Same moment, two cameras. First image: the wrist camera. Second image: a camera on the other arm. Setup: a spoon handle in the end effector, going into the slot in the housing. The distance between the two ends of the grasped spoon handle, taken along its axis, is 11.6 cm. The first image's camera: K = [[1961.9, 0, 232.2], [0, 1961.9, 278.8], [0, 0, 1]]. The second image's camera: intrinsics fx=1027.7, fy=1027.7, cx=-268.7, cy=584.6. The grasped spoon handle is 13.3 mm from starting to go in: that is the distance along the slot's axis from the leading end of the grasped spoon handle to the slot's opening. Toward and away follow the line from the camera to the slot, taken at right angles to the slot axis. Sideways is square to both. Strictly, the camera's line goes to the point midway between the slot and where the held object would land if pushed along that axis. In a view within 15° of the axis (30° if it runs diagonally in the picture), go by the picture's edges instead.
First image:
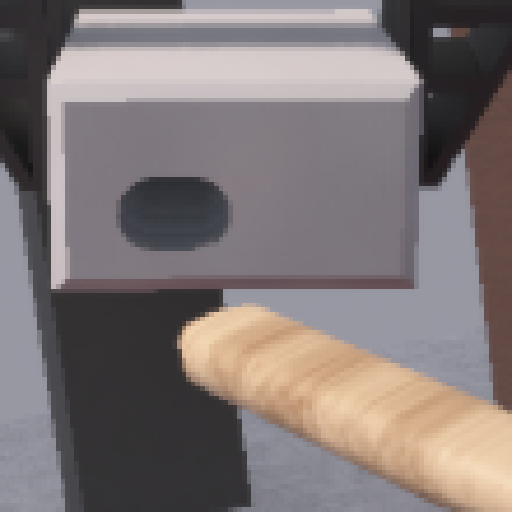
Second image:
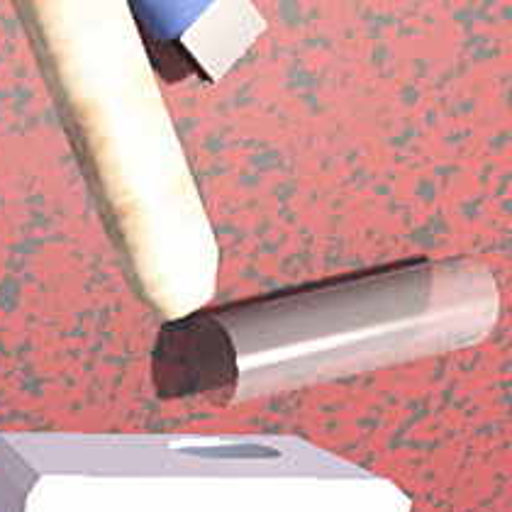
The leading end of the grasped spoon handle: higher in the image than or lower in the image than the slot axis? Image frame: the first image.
Lower
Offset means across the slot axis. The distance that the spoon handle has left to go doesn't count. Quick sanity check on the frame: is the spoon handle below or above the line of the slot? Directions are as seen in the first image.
Below
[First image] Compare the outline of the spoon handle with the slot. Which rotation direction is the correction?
Clockwise
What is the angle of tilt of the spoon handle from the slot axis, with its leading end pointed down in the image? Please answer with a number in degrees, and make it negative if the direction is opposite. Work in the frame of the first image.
0
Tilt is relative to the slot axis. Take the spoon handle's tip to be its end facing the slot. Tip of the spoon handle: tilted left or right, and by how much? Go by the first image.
Left by 30°
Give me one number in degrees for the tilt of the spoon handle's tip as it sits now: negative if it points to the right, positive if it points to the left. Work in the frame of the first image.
+30°
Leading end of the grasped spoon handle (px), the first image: (206, 335)
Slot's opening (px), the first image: (174, 214)
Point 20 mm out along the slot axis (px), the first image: (172, 265)
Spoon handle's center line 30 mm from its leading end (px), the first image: (404, 426)
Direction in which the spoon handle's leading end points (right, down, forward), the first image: [-0.52, -0.21, 0.83]
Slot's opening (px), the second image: (224, 449)
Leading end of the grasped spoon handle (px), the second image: (186, 306)
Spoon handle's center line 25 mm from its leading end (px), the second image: (97, 78)
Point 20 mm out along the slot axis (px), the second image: (264, 246)
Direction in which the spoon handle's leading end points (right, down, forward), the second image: [0.49, 0.80, 0.33]
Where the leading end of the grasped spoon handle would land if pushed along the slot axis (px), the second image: (164, 430)
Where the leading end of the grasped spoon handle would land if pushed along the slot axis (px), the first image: (205, 297)
